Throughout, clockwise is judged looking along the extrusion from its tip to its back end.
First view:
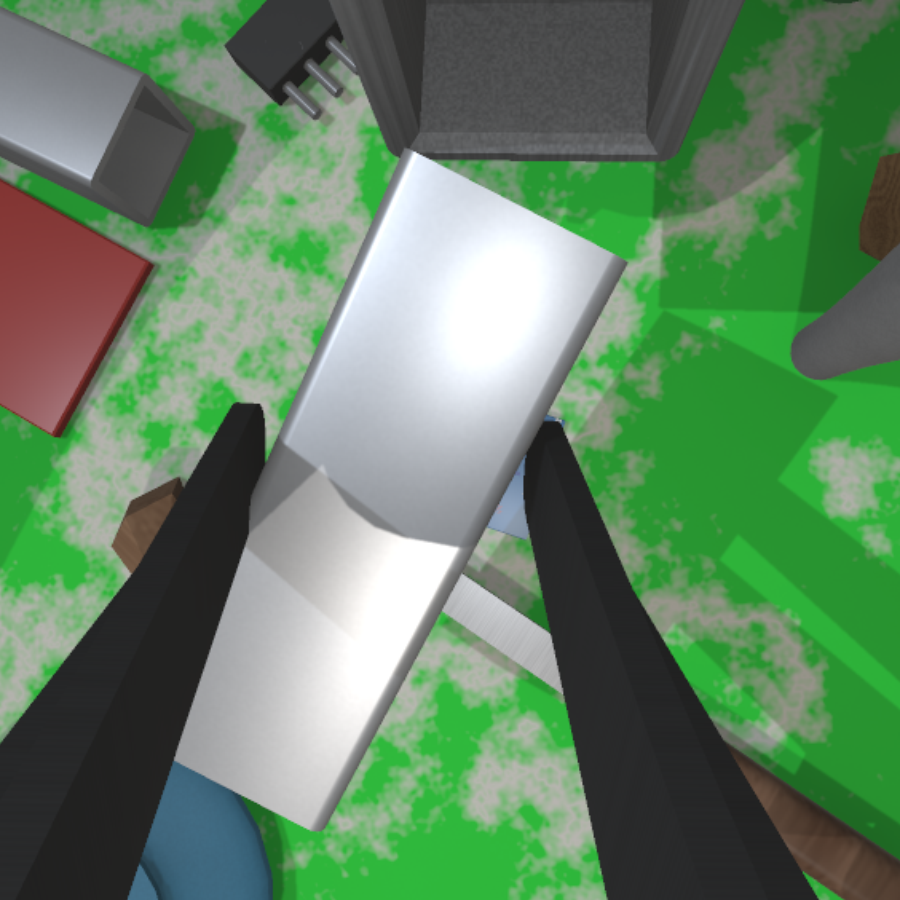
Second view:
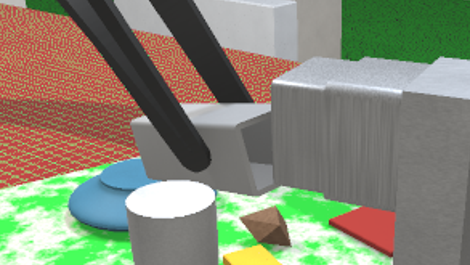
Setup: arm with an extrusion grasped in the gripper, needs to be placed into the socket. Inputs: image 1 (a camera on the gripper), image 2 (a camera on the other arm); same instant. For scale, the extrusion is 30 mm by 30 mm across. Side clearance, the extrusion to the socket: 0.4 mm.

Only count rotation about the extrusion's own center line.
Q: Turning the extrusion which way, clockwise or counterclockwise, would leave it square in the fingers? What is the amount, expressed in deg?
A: 11 degrees counterclockwise

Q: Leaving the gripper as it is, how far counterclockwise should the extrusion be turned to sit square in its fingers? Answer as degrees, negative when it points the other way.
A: 11
